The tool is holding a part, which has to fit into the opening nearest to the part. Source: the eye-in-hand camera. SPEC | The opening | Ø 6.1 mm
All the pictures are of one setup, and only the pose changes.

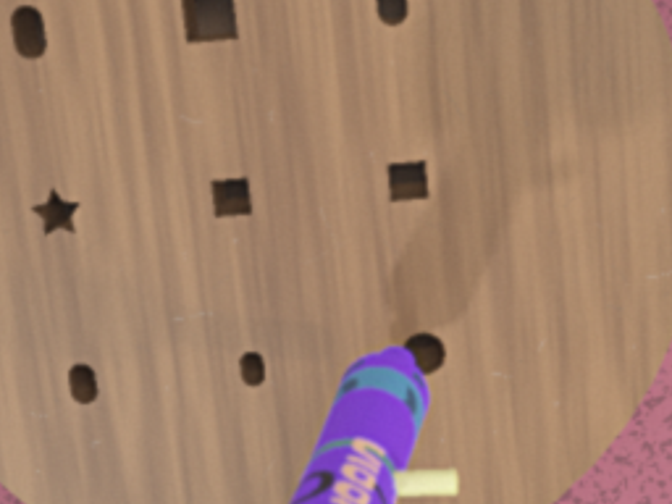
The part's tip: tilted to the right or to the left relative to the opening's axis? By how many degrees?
Right, 7°
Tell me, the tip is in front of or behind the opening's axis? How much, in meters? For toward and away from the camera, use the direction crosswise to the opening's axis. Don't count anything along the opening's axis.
In front, 0.001 m
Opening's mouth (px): (423, 354)
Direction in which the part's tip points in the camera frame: [0.14, -0.25, 0.96]

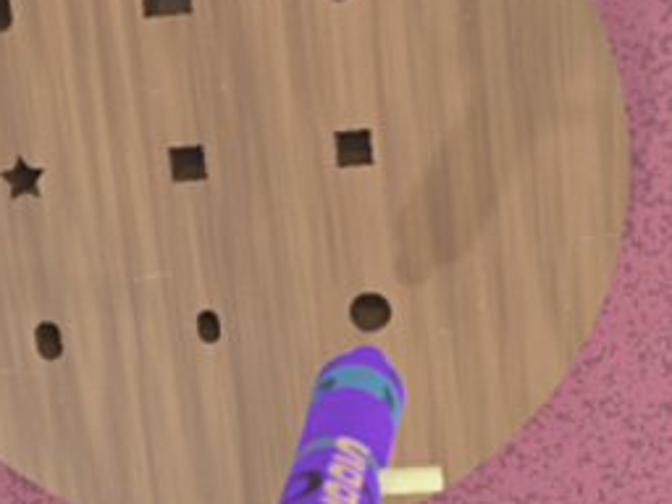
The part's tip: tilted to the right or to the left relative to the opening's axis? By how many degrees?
Right, 4°
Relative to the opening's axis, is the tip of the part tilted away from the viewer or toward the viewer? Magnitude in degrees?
0°
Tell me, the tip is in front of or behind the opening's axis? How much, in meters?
Behind, 0.002 m
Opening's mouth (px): (370, 312)
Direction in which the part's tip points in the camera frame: [0.08, -0.25, 0.96]

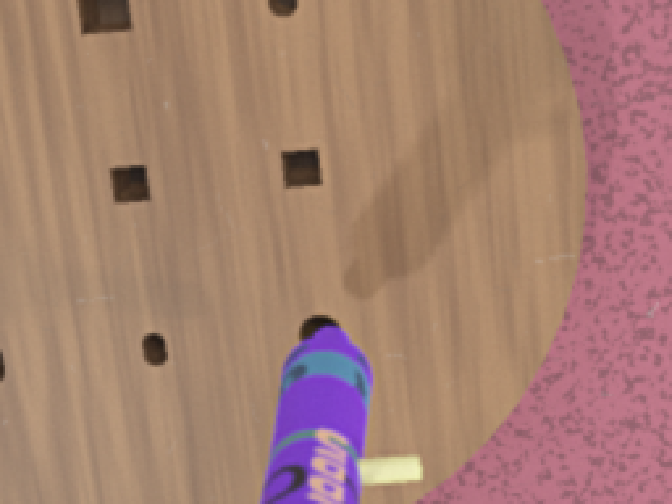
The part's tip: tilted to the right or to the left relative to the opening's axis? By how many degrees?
0°
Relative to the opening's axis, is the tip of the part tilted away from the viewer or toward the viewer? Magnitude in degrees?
0°
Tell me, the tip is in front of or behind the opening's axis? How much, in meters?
In front, 0.003 m
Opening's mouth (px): (320, 335)
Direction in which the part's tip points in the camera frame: [0.02, -0.29, 0.96]

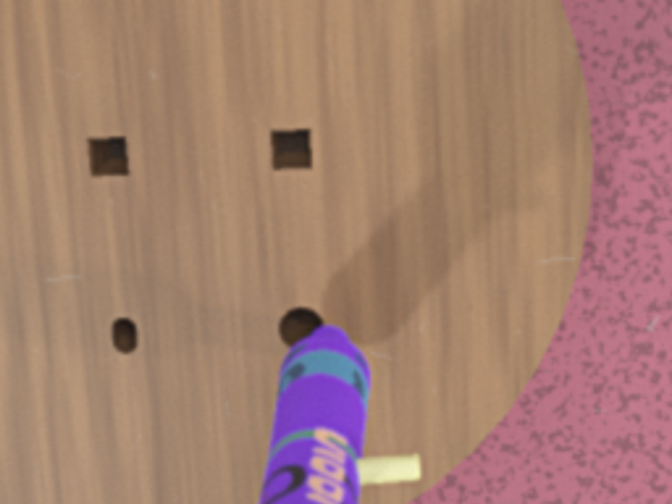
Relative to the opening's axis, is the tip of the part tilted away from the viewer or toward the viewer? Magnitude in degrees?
Toward, 2°
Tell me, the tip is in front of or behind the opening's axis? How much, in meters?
Behind, 0.001 m
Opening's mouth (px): (301, 329)
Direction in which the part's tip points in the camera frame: [0.02, -0.29, 0.96]

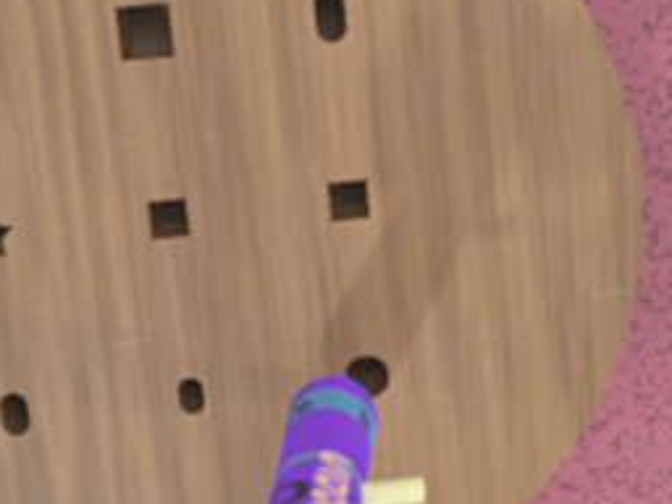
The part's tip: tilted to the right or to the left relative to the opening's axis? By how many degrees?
Right, 4°
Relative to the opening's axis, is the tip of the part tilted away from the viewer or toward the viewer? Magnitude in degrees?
Away, 1°
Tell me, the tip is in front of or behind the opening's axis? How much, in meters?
Behind, 0.002 m
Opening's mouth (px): (366, 377)
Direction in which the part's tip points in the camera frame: [0.03, -0.19, 0.98]

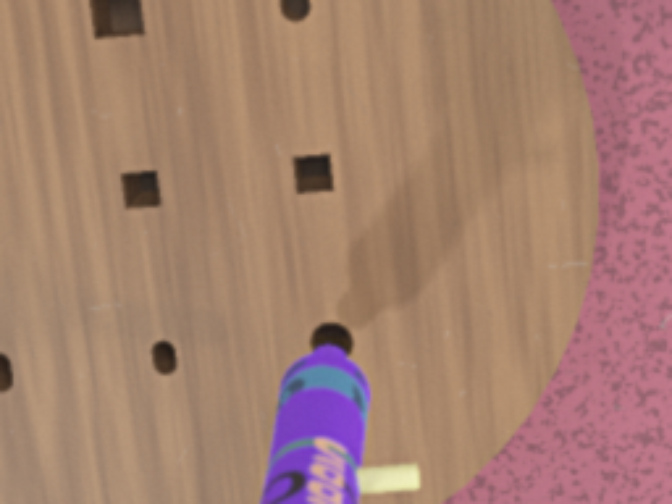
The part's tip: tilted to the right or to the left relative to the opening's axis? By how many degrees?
0°
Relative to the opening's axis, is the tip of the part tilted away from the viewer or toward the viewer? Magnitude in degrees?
0°
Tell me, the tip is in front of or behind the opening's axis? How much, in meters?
0.000 m
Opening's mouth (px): (331, 343)
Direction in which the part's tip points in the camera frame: [0.02, -0.25, 0.97]
